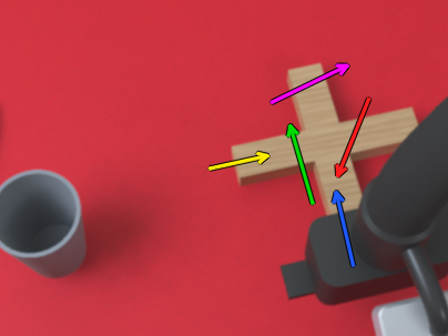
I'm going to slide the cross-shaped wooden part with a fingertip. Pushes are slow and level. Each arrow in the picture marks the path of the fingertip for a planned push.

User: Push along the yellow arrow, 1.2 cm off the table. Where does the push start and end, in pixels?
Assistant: From (210, 168) to (267, 155)

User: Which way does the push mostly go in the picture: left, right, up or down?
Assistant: right

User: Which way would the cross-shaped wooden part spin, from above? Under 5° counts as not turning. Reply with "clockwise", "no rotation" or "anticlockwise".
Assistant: no rotation
